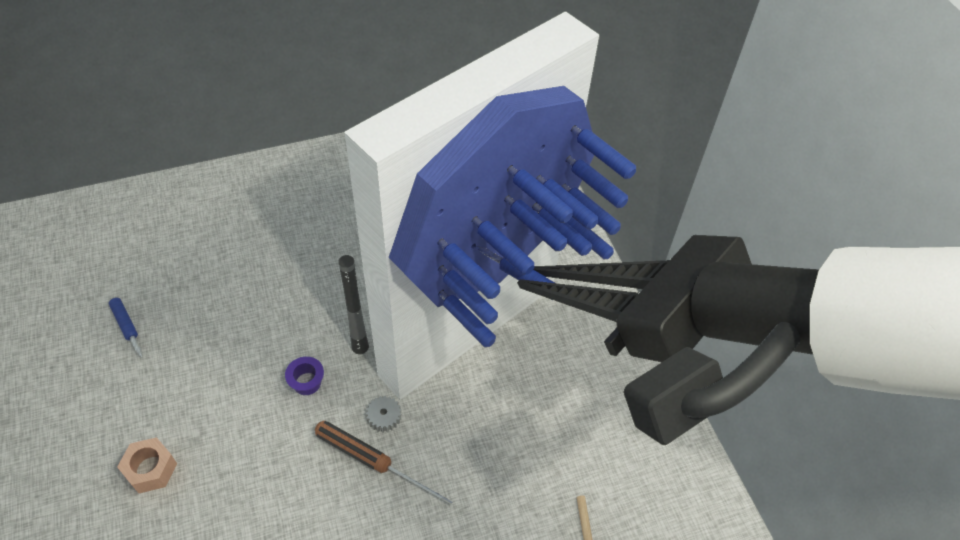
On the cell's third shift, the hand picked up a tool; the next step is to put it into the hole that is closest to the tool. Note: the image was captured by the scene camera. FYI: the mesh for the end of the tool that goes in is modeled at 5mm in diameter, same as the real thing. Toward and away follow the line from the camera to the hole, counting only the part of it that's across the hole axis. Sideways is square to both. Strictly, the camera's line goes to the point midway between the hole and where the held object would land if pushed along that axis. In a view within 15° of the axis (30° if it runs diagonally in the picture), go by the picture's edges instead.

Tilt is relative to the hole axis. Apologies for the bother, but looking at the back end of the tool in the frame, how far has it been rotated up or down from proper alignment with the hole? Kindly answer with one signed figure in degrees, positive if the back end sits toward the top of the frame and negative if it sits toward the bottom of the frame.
+11°
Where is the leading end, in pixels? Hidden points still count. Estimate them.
(476, 246)
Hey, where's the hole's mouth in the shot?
(473, 246)
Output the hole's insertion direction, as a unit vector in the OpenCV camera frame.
[-0.66, -0.62, 0.43]
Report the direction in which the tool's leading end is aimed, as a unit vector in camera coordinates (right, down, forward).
[-0.75, -0.45, 0.48]
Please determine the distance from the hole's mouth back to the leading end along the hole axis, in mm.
2.8 mm
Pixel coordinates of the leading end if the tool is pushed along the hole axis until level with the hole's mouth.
(473, 243)
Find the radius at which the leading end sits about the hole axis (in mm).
3.0 mm
